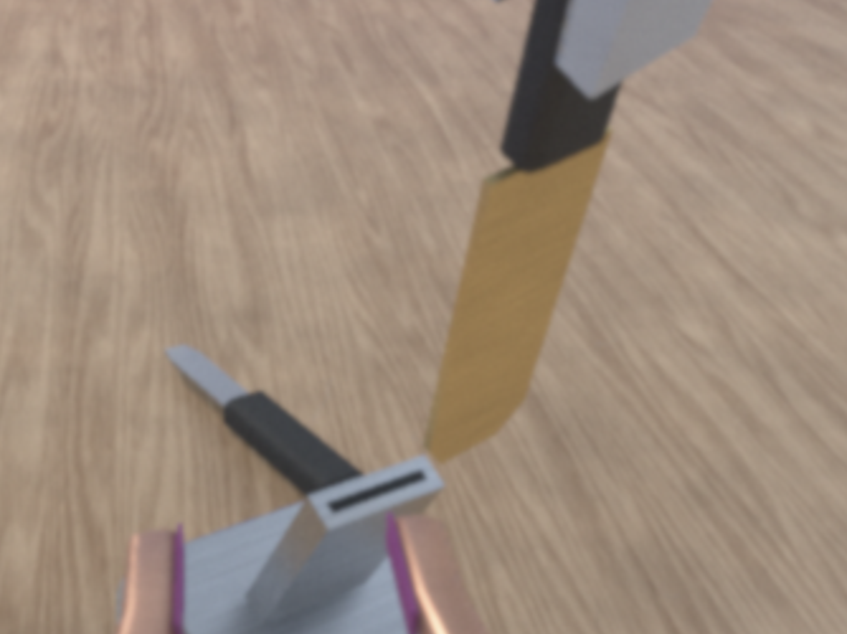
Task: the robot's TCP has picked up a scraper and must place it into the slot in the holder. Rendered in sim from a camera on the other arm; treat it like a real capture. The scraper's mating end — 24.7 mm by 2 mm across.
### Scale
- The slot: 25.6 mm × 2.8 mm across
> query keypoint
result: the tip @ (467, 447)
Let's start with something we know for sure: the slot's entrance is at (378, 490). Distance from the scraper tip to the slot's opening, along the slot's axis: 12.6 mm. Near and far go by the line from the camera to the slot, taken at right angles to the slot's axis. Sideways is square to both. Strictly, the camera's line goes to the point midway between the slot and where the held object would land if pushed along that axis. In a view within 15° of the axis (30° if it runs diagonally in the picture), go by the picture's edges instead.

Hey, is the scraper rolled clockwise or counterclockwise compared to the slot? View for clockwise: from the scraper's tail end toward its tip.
counterclockwise
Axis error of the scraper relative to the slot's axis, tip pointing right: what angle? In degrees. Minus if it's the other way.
+15
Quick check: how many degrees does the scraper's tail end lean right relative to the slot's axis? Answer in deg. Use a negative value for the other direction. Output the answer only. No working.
-15
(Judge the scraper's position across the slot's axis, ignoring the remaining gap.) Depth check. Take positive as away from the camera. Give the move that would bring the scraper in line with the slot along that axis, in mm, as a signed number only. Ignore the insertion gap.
-13.0
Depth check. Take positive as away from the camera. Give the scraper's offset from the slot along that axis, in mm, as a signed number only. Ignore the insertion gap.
+13.0
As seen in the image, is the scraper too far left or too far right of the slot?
Too far right
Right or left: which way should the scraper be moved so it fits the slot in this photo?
left
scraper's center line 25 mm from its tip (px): (490, 364)
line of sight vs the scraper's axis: 40 deg
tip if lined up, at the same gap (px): (401, 458)
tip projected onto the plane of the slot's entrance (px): (441, 480)
